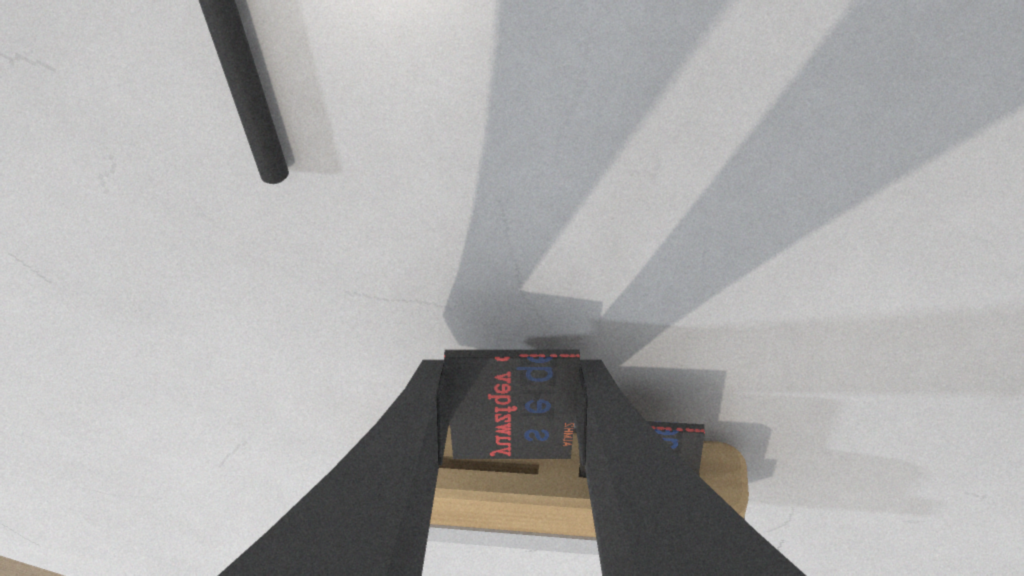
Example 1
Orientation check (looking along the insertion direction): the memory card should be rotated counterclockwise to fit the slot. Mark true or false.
False

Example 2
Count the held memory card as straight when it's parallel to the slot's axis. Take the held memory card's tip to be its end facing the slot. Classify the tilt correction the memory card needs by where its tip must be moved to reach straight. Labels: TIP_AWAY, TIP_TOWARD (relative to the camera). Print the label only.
TIP_AWAY

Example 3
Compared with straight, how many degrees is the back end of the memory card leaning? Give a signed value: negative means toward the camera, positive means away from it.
+2°

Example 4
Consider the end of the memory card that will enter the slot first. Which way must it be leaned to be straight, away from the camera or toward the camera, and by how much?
Away from the camera, 2°

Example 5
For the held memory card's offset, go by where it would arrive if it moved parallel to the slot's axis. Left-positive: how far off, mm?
-6.7 mm

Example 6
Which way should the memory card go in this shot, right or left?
It should go left.

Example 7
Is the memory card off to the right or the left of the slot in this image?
The right

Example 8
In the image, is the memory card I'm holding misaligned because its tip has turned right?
No

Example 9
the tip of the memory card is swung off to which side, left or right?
left

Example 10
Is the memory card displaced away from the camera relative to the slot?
No
